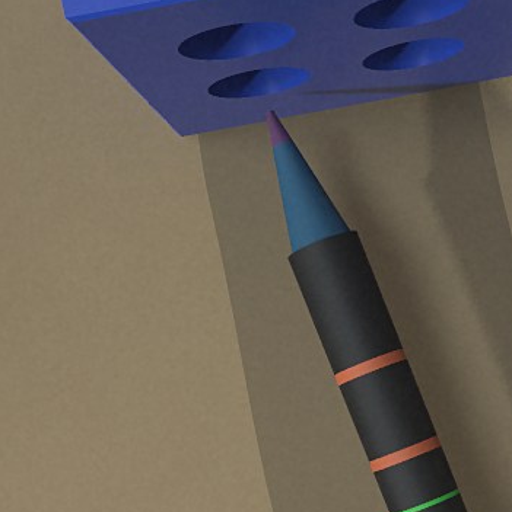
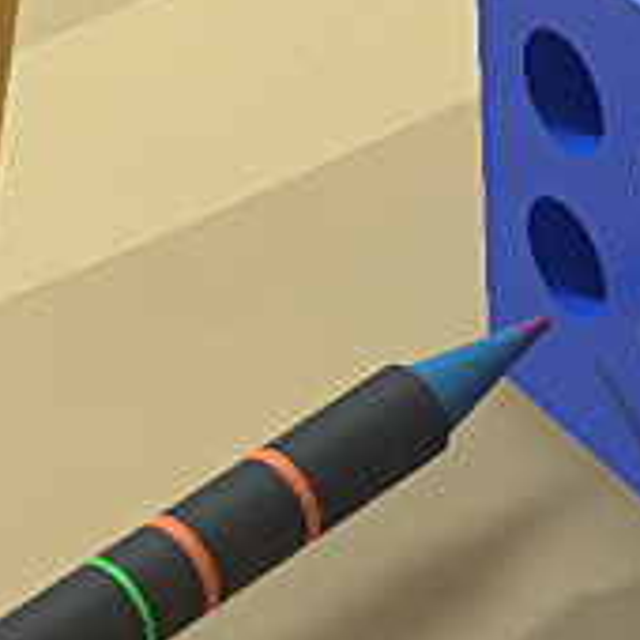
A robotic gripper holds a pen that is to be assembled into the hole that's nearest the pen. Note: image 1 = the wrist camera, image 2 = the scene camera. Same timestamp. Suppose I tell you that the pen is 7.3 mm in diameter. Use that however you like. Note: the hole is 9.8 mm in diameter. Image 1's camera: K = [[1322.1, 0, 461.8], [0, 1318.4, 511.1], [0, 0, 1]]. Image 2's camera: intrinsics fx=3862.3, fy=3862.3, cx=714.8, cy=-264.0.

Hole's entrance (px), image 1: (259, 83)
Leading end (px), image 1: (269, 111)
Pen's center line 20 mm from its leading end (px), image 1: (345, 303)
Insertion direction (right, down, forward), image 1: [-0.18, -0.98, -0.09]
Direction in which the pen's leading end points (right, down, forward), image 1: [-0.36, -0.93, -0.08]
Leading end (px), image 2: (548, 319)
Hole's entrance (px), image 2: (566, 259)
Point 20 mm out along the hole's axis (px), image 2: (333, 367)
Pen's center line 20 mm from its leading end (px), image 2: (349, 452)
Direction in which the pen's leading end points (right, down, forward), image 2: [0.66, -0.36, 0.66]
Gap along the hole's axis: 0.17 cm
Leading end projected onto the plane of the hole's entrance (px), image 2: (567, 310)
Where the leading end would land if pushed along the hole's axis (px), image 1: (266, 94)

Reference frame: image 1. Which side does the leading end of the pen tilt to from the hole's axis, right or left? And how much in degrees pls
10.7° left

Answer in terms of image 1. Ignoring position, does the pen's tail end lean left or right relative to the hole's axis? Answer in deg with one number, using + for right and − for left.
+10.7

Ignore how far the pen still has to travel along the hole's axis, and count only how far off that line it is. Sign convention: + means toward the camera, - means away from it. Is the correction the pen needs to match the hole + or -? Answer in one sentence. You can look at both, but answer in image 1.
The correction is +.

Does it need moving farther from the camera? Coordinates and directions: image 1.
No.

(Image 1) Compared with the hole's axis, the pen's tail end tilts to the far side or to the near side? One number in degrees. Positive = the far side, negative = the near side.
-1.6

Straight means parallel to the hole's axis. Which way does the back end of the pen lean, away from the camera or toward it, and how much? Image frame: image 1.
Toward the camera, 1.6 degrees.

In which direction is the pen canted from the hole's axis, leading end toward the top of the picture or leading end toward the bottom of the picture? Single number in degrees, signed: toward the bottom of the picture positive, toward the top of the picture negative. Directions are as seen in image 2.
-7.0

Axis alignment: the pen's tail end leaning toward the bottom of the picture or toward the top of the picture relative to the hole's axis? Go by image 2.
Down

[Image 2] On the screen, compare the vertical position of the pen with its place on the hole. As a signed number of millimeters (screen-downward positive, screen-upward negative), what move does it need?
-3.4 mm

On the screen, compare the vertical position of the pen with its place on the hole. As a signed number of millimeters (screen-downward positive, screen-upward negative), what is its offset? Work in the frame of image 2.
+3.4 mm

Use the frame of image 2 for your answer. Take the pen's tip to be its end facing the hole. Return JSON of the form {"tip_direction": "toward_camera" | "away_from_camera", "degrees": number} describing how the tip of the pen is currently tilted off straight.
{"tip_direction": "away_from_camera", "degrees": 8.4}

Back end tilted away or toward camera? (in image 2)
toward
